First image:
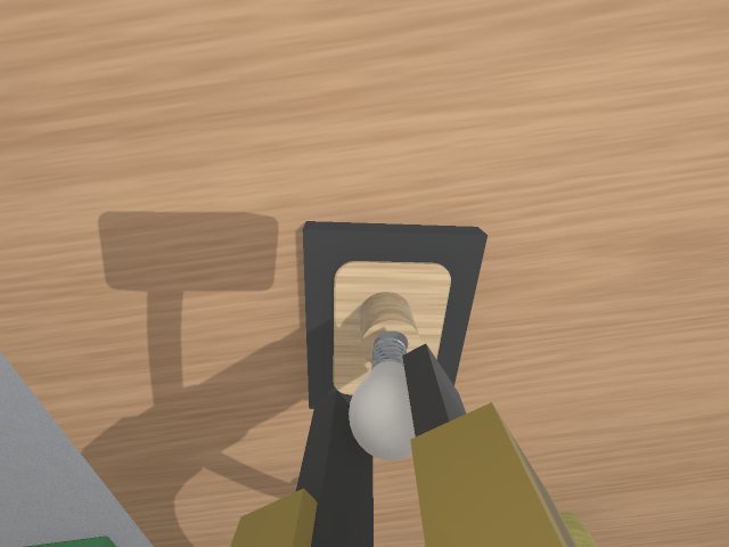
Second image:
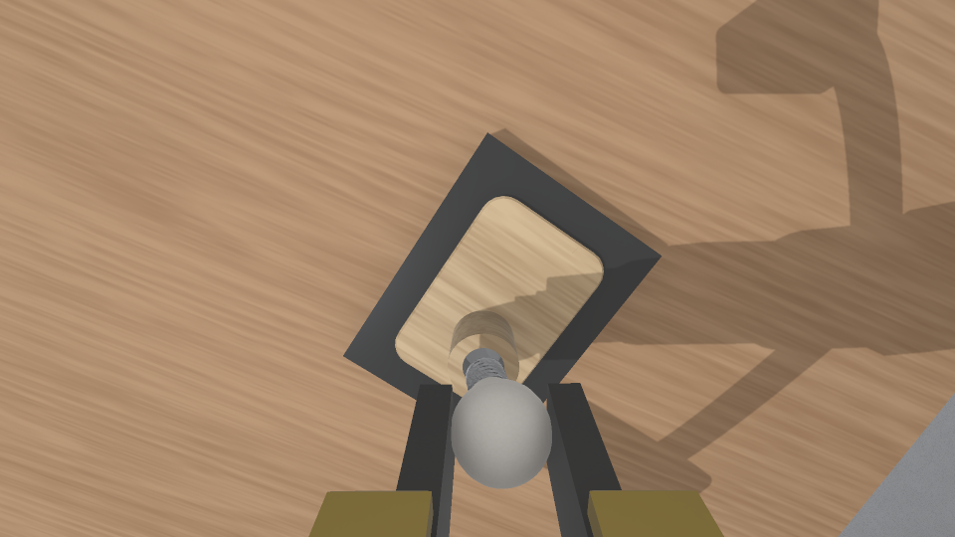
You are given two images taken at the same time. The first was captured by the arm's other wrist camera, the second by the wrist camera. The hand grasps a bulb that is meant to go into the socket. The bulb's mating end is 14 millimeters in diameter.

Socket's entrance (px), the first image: (390, 345)
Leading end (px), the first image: (389, 349)
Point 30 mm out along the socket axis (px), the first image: (401, 400)
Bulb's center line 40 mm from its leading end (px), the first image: (389, 440)
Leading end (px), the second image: (485, 374)
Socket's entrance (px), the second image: (483, 367)
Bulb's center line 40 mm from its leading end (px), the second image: (507, 455)
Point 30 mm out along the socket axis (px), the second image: (484, 418)
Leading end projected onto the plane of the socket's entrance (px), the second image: (485, 369)
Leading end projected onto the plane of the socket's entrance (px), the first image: (388, 344)

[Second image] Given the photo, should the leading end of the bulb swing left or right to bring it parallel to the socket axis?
Right

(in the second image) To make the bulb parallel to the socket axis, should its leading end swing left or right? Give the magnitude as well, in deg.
Right, 7°

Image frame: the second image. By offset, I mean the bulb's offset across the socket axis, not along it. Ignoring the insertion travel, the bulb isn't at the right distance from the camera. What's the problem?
It's too far from the camera.

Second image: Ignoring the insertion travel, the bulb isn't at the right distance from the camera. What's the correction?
Bring it closer to the camera.

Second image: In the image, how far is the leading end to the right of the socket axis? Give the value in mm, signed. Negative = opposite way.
0.6
